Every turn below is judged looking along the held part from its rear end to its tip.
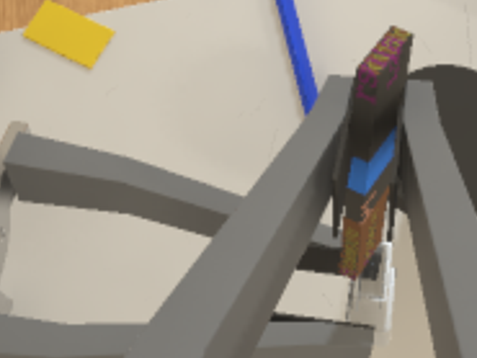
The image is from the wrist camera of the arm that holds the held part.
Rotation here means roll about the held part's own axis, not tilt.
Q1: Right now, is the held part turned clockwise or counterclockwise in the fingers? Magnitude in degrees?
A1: Clockwise, 23°
